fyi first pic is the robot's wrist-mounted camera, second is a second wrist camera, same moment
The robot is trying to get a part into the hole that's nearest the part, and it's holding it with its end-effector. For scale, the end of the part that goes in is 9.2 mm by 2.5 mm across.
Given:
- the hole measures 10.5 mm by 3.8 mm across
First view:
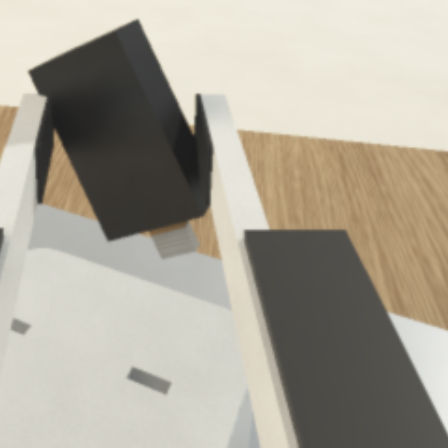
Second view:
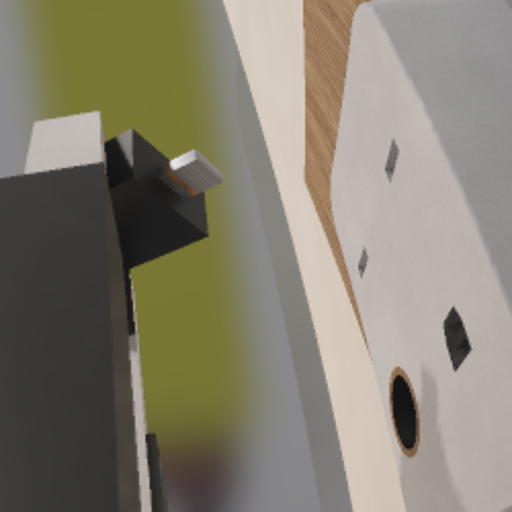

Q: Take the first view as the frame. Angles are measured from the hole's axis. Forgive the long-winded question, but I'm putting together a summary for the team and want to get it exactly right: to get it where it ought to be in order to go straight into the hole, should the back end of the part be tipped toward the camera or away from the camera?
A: Toward
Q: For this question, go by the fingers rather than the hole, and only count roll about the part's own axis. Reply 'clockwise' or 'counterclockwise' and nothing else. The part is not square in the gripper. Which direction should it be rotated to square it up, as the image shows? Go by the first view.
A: counterclockwise
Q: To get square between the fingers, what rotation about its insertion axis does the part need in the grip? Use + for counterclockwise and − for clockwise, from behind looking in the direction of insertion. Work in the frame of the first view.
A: 28°
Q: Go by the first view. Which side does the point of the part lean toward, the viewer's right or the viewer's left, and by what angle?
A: The viewer's right, 28°
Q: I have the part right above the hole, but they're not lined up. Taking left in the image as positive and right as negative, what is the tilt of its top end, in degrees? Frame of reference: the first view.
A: 28°
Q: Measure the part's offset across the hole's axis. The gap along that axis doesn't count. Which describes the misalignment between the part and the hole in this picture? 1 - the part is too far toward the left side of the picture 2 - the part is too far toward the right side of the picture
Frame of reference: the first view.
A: 2
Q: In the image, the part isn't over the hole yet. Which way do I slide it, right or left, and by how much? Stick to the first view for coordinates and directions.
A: Left, 5.9 mm
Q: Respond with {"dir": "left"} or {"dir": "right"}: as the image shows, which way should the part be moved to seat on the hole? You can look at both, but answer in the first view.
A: {"dir": "left"}
